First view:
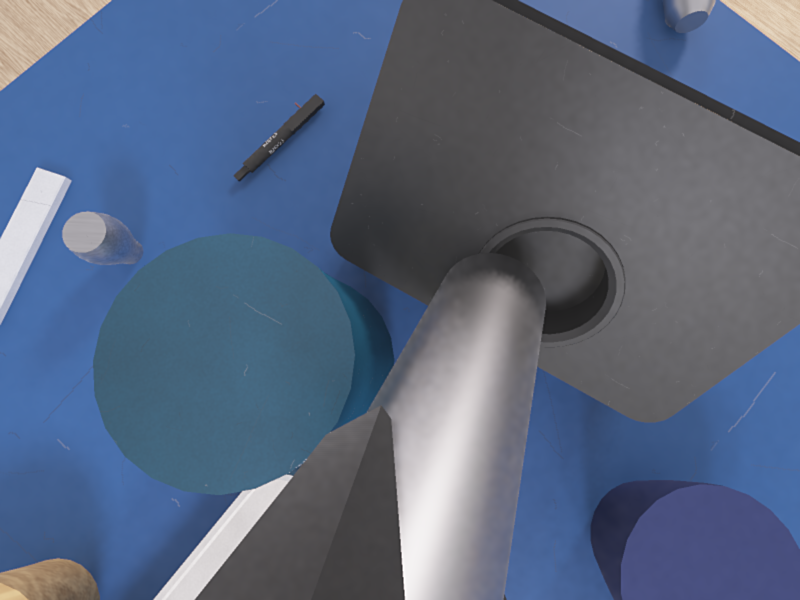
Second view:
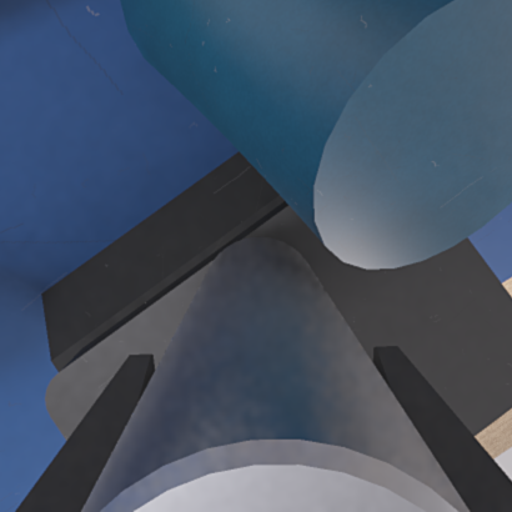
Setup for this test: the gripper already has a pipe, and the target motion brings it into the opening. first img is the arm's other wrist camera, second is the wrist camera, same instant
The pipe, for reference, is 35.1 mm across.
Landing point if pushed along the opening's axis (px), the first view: (491, 299)
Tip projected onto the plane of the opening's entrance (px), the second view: (259, 294)
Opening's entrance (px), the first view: (543, 289)
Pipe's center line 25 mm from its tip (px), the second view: (260, 316)
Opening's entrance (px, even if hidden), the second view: (253, 351)
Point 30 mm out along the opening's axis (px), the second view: (252, 394)
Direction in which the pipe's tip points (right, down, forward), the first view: [0.35, -0.51, 0.79]
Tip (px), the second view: (259, 294)
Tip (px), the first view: (491, 300)
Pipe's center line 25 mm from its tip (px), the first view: (476, 343)
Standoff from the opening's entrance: 1 mm
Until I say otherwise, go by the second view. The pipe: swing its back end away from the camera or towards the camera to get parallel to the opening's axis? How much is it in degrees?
1° away
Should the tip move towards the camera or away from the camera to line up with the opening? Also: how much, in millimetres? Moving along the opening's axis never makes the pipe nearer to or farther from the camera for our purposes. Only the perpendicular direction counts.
17 mm away
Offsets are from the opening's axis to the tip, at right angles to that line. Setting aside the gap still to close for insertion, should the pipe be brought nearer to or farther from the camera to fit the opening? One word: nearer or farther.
farther
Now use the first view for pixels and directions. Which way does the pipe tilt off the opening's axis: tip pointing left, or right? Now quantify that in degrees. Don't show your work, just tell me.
1° right
